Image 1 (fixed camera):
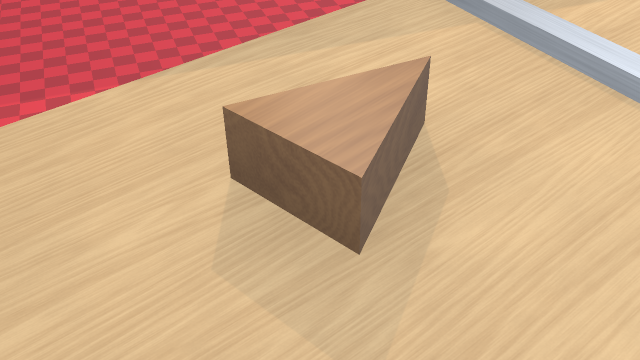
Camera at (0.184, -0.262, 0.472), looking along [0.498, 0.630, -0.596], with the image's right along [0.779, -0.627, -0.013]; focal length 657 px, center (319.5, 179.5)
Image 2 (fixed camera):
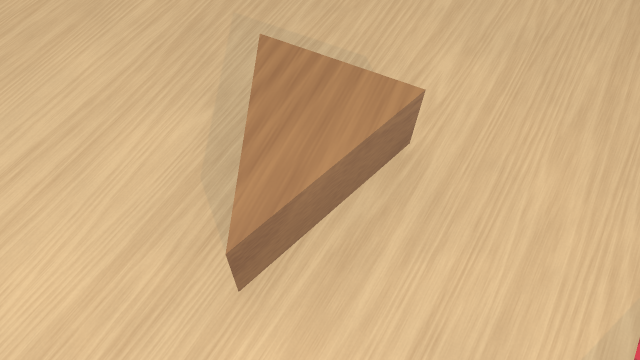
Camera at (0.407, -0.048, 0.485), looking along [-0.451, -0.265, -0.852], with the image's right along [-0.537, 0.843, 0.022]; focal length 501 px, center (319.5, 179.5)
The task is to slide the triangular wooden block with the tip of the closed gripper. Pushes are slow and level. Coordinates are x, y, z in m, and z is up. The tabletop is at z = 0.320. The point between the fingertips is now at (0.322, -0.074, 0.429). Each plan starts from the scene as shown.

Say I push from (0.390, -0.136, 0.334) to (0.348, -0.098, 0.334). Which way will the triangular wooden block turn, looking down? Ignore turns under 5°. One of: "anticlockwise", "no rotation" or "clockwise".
anticlockwise

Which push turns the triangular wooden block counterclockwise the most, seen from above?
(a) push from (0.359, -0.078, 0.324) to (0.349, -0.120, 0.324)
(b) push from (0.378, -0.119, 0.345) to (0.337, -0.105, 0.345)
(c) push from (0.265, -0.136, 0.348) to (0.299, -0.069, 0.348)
(b)

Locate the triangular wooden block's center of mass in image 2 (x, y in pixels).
(307, 142)

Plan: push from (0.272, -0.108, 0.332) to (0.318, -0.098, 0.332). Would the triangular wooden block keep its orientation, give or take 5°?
No

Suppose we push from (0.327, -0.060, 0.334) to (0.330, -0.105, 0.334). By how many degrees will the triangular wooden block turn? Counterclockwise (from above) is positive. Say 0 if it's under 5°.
-28

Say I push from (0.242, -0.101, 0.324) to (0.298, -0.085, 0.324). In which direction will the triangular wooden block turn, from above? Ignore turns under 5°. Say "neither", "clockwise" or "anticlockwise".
clockwise

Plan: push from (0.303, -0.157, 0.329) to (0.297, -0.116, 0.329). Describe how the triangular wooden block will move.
It slides, and turns clockwise by about 30° (seen from above).

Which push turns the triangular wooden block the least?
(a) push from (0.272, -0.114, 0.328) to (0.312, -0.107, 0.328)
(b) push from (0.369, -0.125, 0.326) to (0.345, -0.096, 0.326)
(a)
